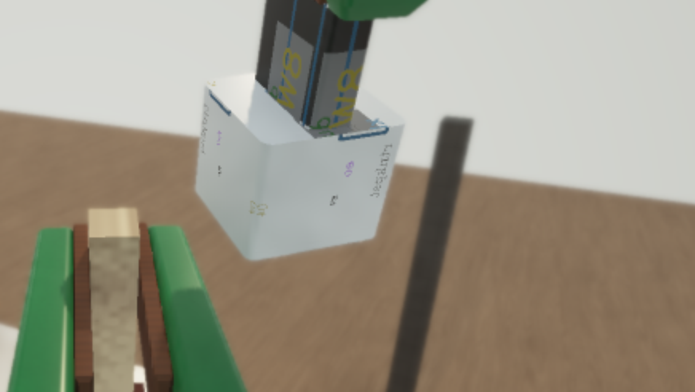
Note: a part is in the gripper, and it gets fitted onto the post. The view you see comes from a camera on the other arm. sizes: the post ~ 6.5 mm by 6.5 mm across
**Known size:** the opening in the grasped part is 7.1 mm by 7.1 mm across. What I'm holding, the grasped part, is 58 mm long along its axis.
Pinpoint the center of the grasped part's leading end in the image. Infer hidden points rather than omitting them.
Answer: (280, 212)
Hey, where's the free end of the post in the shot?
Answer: (113, 222)
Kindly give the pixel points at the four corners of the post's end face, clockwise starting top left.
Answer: (88, 208), (136, 207), (140, 236), (89, 237)
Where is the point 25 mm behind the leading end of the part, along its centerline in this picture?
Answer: (313, 24)
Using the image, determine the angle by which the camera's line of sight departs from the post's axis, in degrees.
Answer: 55 deg
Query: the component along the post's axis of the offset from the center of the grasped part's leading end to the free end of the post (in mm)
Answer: 1 mm
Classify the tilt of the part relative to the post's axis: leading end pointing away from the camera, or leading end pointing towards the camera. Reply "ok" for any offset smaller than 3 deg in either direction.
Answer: ok
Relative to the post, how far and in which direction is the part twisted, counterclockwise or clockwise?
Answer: It's twisted 14° counterclockwise.
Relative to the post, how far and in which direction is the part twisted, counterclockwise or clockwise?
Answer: It's twisted 14° counterclockwise.
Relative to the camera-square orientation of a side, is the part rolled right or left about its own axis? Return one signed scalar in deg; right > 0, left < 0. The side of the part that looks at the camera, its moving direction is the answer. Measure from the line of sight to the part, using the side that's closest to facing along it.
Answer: 32
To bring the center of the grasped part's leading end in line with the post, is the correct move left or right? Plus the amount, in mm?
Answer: Left, 21 mm
